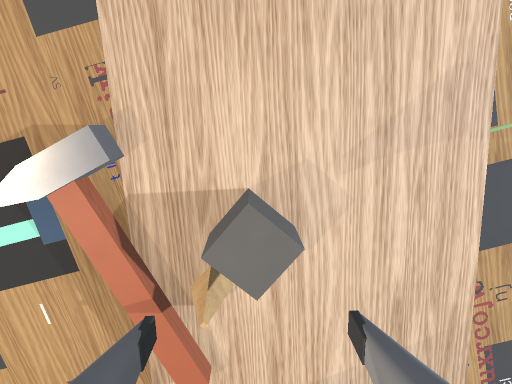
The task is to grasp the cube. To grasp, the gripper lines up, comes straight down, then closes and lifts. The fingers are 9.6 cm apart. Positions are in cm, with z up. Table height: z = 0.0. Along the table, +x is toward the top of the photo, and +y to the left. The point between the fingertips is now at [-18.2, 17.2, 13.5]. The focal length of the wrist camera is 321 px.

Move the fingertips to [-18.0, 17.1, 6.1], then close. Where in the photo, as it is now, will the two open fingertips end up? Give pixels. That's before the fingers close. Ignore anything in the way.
[186, 261] and [319, 258]

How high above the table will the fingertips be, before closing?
6.1 cm

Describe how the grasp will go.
The fingers miss it, and close on air.

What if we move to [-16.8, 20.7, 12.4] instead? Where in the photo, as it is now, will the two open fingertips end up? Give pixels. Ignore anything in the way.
[91, 290] and [275, 285]

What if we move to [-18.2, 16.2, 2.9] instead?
[204, 246] and [320, 244]

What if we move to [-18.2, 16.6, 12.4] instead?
[172, 315] and [352, 310]

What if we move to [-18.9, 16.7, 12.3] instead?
[172, 325] and [349, 320]
